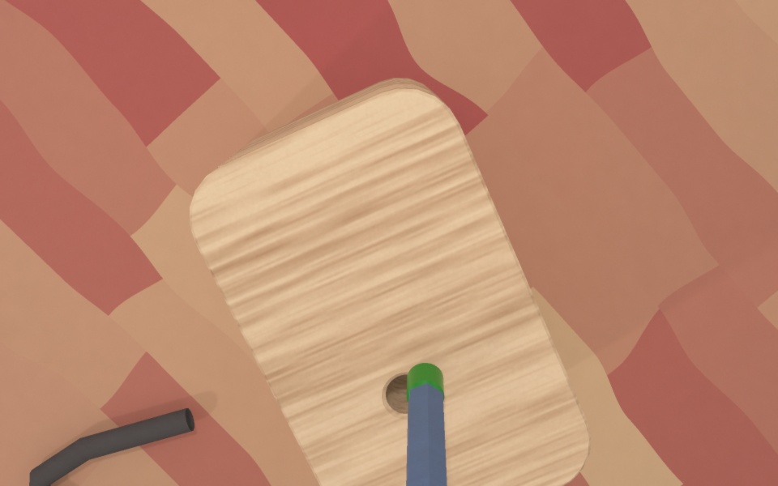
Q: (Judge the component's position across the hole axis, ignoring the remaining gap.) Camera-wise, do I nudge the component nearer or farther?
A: farther
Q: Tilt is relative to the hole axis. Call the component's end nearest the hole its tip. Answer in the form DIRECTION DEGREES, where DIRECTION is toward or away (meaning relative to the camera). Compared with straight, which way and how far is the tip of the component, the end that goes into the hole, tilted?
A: toward 9
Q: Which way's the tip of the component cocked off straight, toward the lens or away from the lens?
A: Toward
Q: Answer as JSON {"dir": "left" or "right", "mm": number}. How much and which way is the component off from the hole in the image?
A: {"dir": "right", "mm": 4.1}
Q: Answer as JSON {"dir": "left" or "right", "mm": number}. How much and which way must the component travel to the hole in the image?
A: {"dir": "left", "mm": 4.1}
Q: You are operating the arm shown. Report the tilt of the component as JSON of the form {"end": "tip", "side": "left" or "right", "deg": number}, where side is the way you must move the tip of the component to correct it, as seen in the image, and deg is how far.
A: {"end": "tip", "side": "left", "deg": 3}
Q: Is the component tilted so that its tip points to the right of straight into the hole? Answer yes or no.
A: yes
